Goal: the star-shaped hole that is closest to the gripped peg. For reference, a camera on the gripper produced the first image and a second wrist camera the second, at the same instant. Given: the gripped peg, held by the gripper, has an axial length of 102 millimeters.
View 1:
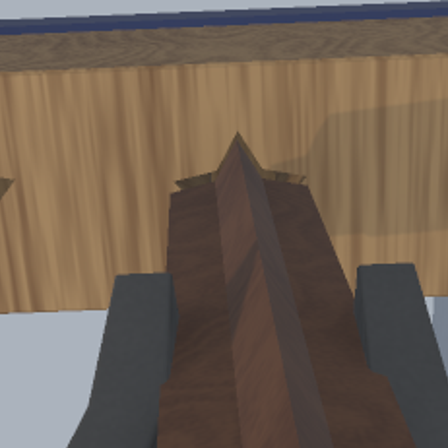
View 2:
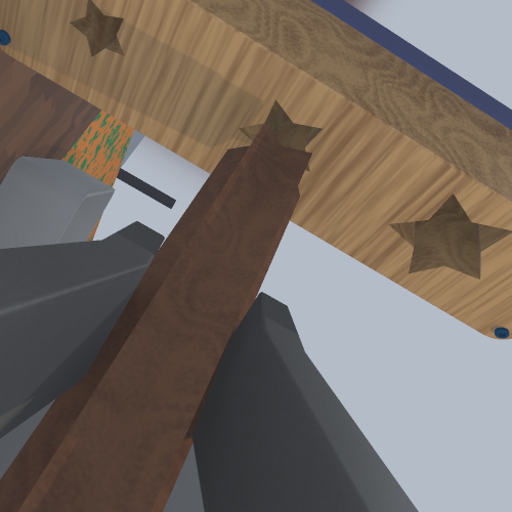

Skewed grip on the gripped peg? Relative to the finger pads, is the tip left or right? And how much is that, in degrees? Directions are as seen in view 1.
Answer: 3° left
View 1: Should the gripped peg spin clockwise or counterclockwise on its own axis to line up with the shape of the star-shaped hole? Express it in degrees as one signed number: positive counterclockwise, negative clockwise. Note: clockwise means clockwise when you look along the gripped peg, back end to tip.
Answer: 0
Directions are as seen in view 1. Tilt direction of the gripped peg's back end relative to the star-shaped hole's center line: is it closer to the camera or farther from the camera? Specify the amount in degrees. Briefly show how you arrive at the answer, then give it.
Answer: If it were straight, the gripped peg would be seen about 18° from end-on
It's seen about 17° from end-on
Its back end leans 18 - 17 = 1° closer to the camera, so its tip points farther from the camera
Answer: 1° closer
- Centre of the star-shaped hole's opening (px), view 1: [241, 200]
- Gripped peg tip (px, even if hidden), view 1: [239, 209]
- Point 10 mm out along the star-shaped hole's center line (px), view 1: [240, 218]
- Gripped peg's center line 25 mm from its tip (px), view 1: [248, 258]
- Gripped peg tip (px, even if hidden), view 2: [271, 161]
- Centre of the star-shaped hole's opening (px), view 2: [281, 140]
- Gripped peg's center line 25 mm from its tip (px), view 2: [240, 219]
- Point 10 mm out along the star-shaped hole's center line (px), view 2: [272, 160]
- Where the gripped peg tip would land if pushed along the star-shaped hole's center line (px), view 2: [279, 144]
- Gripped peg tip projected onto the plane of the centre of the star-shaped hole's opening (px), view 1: [240, 193]
